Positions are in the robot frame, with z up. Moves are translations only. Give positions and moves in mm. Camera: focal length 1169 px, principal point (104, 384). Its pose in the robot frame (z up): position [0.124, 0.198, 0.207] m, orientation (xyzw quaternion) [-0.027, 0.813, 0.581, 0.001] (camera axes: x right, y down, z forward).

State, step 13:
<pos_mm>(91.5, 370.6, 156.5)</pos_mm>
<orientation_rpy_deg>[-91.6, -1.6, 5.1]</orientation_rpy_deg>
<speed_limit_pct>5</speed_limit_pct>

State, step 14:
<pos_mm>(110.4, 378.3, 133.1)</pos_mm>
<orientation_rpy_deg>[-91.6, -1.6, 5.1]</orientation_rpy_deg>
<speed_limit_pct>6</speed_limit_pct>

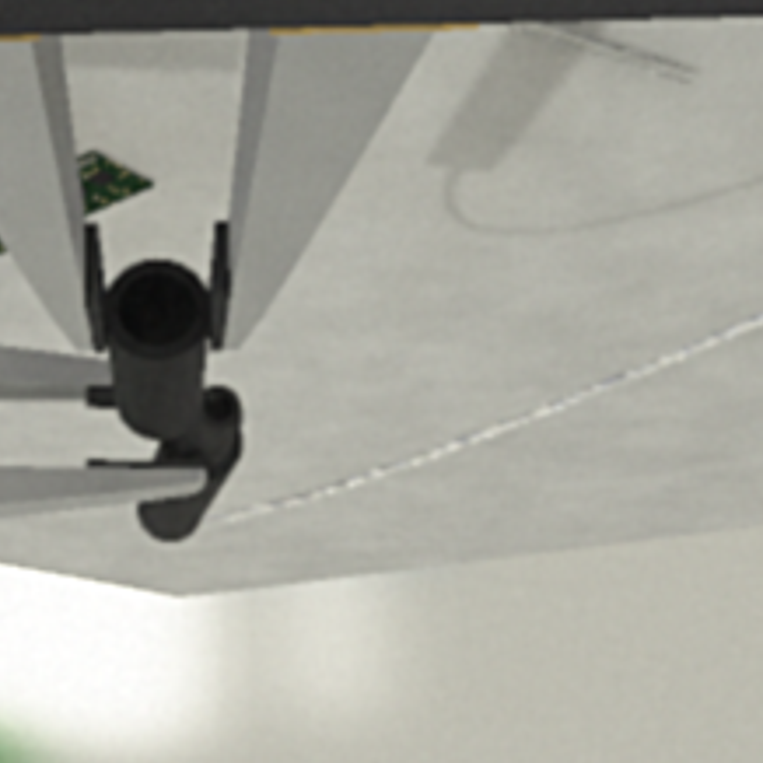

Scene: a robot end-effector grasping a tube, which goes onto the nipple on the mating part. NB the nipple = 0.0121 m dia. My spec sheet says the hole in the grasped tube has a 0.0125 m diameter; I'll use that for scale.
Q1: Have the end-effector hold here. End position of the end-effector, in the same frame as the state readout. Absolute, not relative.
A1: (110.4, 378.3, 133.1)

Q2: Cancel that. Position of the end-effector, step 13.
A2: (91.5, 370.6, 156.5)
